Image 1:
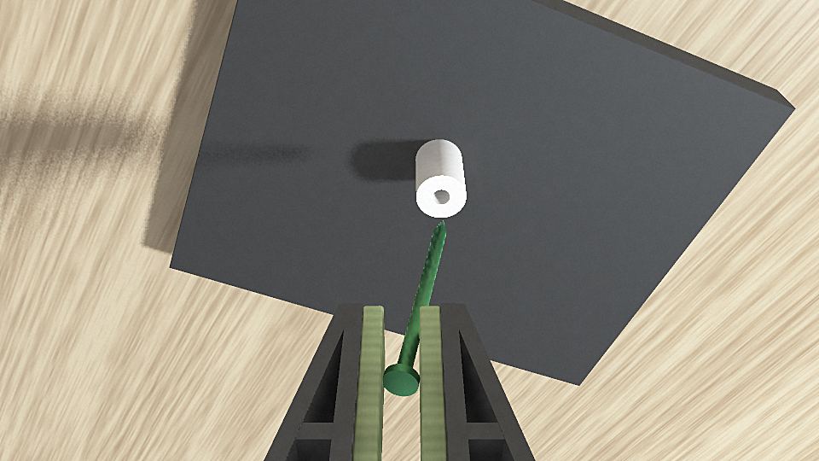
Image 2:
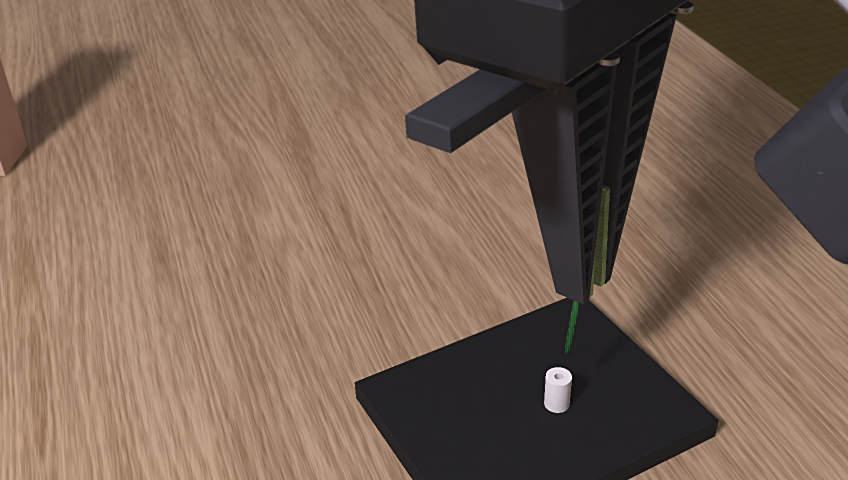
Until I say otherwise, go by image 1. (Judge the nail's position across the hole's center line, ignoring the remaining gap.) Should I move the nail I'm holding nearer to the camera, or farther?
I should move it farther.
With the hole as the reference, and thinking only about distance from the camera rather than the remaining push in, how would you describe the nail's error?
Closer to the camera than the target
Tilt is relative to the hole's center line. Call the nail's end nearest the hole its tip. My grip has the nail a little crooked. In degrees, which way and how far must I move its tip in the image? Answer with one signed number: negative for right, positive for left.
11°
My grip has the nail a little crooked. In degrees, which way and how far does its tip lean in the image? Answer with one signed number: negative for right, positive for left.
-11°
